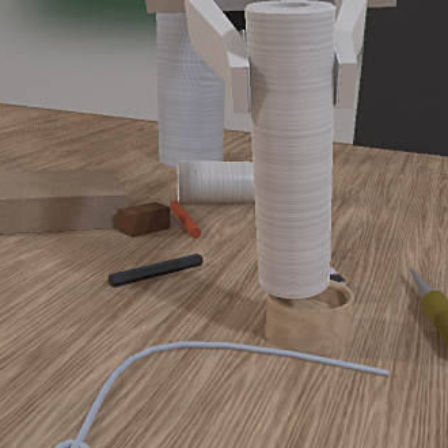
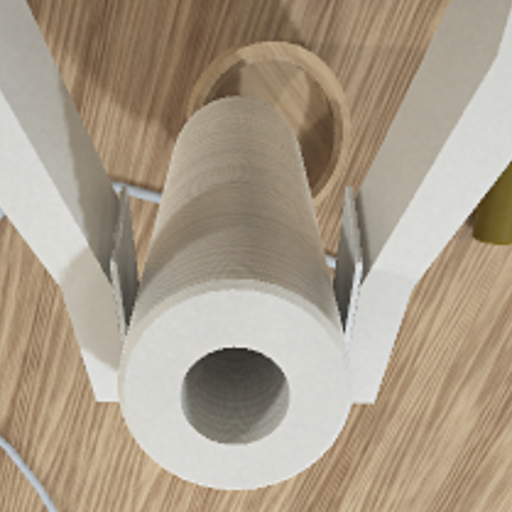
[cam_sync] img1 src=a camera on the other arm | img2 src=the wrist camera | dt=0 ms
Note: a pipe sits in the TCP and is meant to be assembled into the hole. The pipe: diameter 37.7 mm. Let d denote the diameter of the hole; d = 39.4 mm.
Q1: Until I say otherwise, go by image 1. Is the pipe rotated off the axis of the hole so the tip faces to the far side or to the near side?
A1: far side

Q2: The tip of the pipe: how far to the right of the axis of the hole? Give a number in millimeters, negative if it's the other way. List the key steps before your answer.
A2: Tip at (294, 280), hole at (311, 292)
Gap along the axis ≈ 10.0 mm
Pushed straight in, it lands at (293, 297)
Its miss has a component of 17.6 px left
Scale that way ≈ 1.83 px/mm
Offset = 17.6 / 1.83 = 9.6 mm
So: -9.6

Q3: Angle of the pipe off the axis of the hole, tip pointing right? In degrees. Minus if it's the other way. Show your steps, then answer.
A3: Tip at (294, 280)
50 mm back along its center line: (293, 190)
If it were straight, that would be at (301, 187)
The difference has a component of 7.8 px left
At about 2.03 px/mm, that's 7.8 / 2.03 = 3.8 mm
Its back end leans asin(3.8 / 50) = 4° that way, so its tip points right
So: 4

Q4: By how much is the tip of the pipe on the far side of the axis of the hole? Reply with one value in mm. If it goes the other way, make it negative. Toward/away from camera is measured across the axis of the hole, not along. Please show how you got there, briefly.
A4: Tip at (294, 280), hole at (311, 292)
Gap along the axis ≈ 10.0 mm
Pushed straight in, it lands at (293, 297)
Its miss has a component of 6.3 px to the near side
Scale that way ≈ 0.75 px/mm
Offset = 6.3 / 0.75 = 8.4 mm
So: -8.4
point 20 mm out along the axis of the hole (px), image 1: (314, 258)
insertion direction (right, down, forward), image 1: [-0.07, 0.89, 0.45]
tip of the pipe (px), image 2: (236, 170)
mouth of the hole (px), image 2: (270, 139)
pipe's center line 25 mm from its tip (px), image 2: (236, 196)
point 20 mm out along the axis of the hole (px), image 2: (279, 148)
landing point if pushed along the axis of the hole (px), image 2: (233, 165)
